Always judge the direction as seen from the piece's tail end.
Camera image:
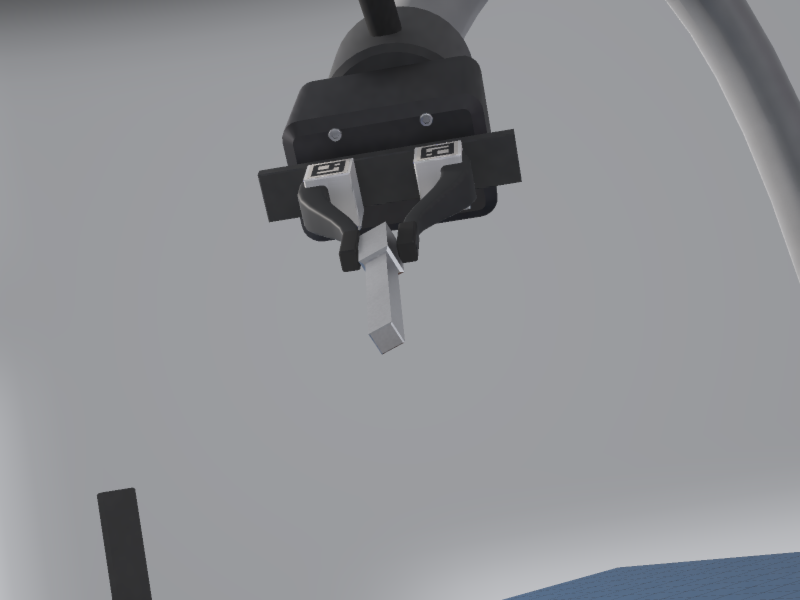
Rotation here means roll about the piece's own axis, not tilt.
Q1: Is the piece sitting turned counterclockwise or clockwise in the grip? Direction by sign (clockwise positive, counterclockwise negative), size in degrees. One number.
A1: +19.5
